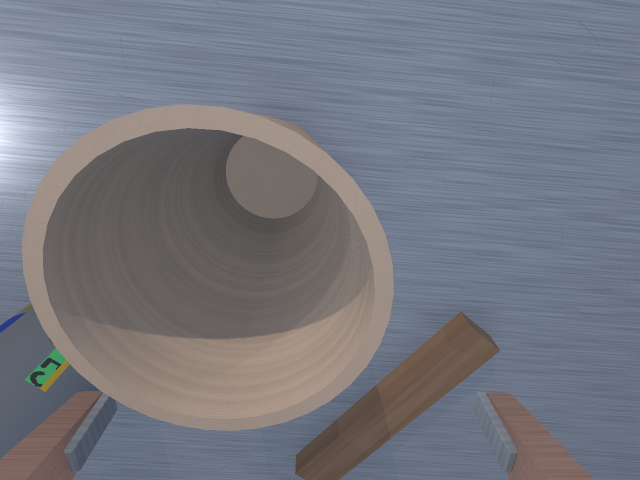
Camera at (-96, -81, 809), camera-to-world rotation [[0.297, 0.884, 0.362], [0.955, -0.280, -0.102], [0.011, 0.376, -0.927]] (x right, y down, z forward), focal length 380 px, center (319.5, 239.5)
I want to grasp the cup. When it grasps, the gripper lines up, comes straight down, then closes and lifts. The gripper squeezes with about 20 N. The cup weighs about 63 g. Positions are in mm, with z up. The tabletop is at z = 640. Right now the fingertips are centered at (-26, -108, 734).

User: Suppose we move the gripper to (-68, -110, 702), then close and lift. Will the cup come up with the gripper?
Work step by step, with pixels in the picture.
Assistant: Open fingertips: (92, 210) and (404, 214)
Their height above the table: 62 mm
Way in: clear.
The fingers overlap it by 46 mm from their tips.
Width at the pads: 61 mm
Once gripped, the pads press on it head-on.
Weight: about 63 g
Center of mass: (255, 208), 1 mm horizontally from the middle of where it's gripped
The pads can hold that.
Answer: Yes.
